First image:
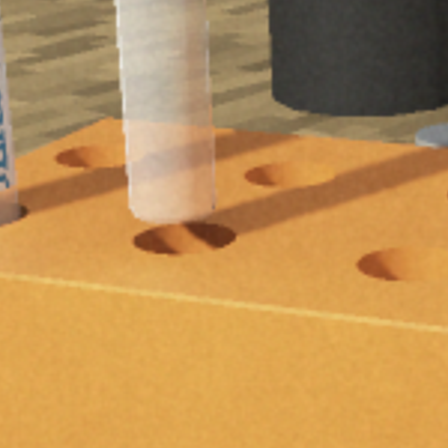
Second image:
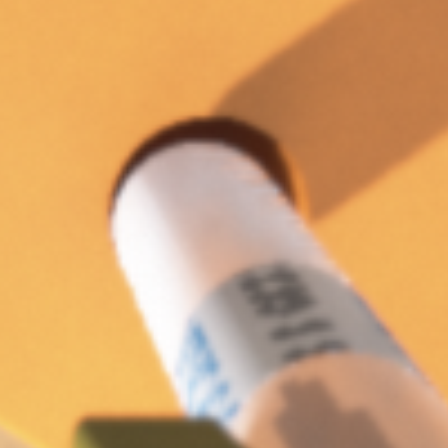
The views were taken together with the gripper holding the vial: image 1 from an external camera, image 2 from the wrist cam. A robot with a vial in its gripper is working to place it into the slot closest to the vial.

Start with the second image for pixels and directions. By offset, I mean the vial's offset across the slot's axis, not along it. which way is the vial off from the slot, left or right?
left
